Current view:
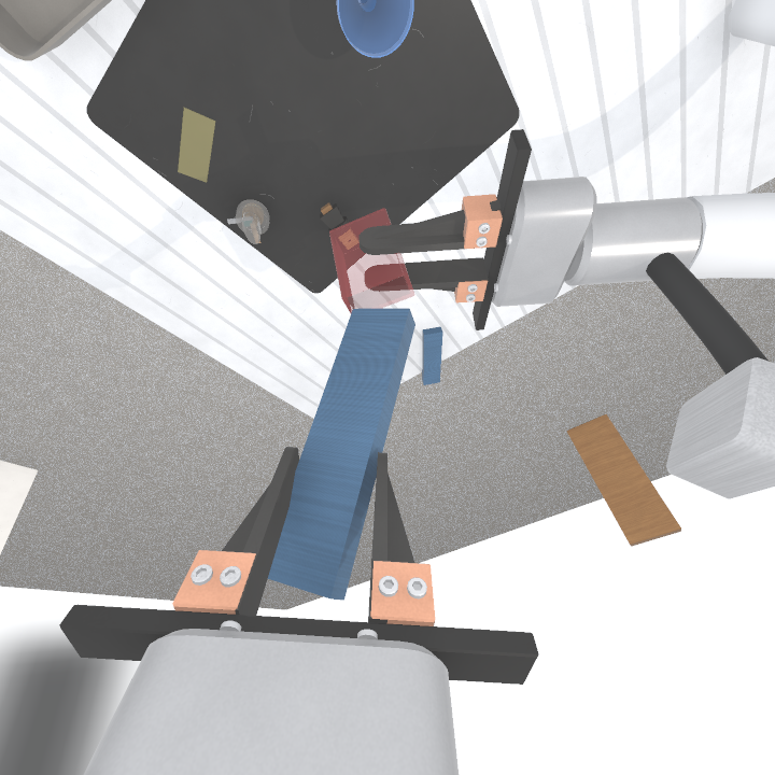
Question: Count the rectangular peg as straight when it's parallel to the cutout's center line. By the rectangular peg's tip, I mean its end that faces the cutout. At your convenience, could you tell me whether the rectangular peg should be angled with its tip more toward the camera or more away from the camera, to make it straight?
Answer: Away
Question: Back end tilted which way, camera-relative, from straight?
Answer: Away from the camera.
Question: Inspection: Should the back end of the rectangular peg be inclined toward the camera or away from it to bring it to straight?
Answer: The back end should be inclined 2° toward the camera.
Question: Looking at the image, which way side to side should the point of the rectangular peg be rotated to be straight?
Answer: Left
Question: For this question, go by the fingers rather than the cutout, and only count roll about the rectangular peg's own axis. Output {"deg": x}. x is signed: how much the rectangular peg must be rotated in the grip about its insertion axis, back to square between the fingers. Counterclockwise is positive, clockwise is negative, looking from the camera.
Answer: {"deg": -20}
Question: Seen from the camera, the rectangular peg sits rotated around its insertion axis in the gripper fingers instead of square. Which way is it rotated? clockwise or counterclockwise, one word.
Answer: counterclockwise
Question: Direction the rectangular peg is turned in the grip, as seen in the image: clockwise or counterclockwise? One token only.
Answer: counterclockwise
